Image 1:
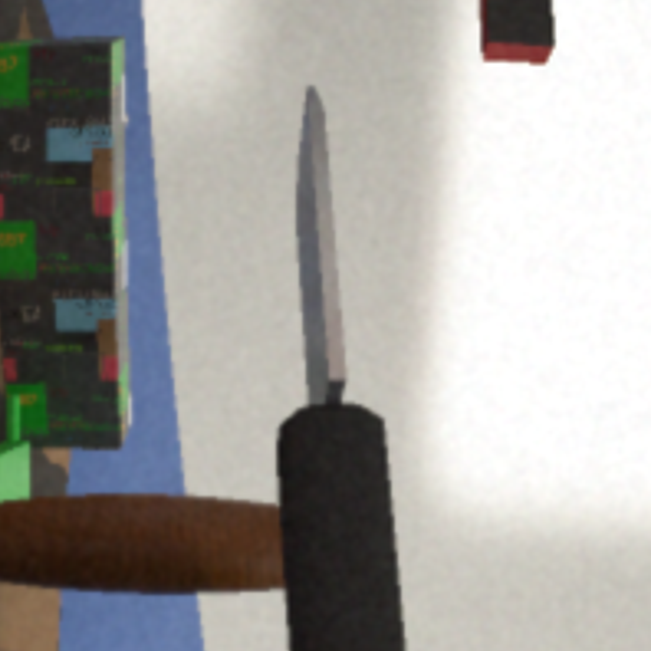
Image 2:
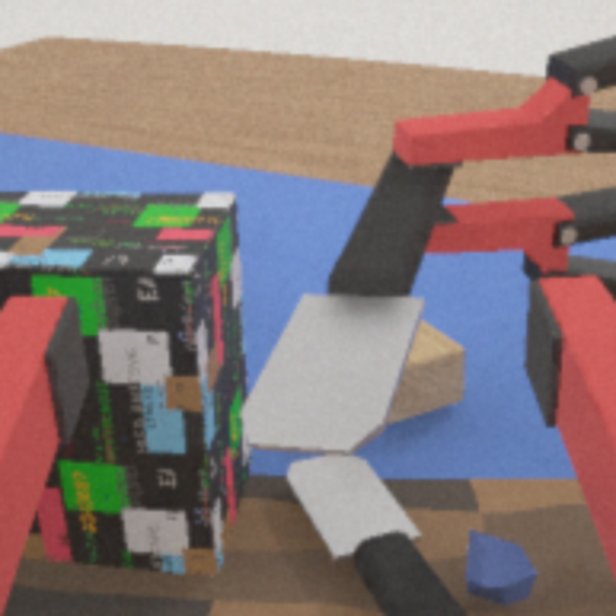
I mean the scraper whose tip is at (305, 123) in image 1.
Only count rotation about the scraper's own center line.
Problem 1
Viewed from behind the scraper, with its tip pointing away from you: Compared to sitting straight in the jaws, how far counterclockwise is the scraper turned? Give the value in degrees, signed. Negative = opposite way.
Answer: -8

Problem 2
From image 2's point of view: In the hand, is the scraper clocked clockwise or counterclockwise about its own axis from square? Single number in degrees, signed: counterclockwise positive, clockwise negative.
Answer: +8
